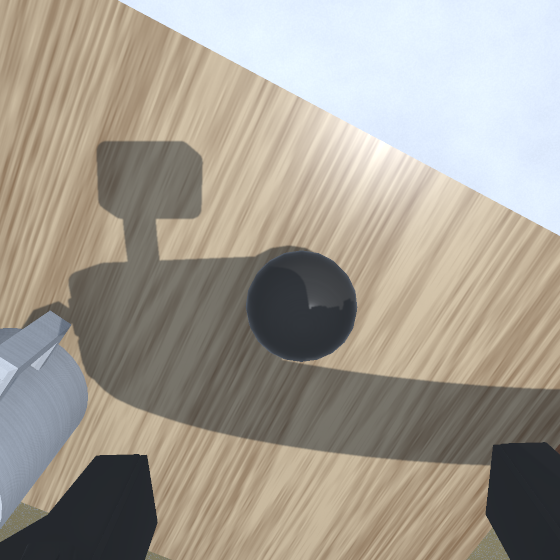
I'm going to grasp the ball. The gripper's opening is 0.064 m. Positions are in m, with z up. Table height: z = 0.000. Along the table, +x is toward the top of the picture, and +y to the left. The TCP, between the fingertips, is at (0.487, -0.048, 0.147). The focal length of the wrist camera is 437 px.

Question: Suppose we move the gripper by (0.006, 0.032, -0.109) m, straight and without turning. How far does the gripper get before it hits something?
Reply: About 0.103 m

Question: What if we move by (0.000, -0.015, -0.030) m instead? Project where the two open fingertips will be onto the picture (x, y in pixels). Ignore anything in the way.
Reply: (244, 403) and (495, 395)

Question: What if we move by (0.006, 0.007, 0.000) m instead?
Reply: (113, 463) and (454, 453)
